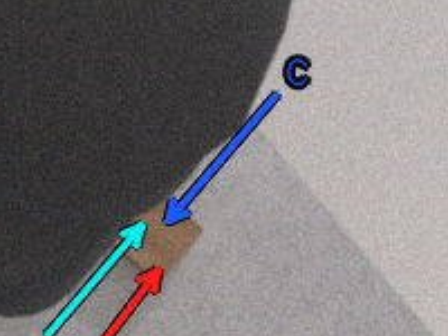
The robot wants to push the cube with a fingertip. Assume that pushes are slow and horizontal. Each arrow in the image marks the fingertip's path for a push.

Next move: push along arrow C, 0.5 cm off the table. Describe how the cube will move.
It slides along with almost no turn.
